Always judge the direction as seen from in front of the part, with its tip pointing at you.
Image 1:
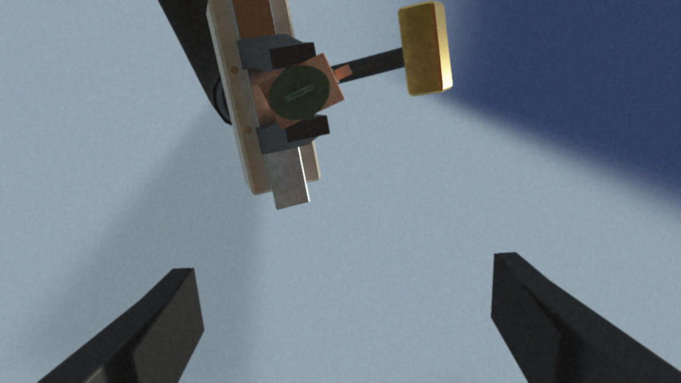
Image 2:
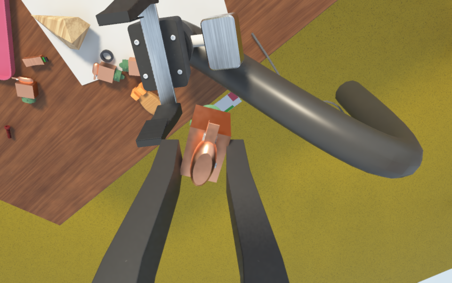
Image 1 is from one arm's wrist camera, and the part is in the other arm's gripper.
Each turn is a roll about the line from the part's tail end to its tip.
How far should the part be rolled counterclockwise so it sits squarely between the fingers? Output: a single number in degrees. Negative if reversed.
-15
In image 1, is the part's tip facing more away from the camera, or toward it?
Toward
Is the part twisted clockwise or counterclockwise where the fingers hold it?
Counterclockwise
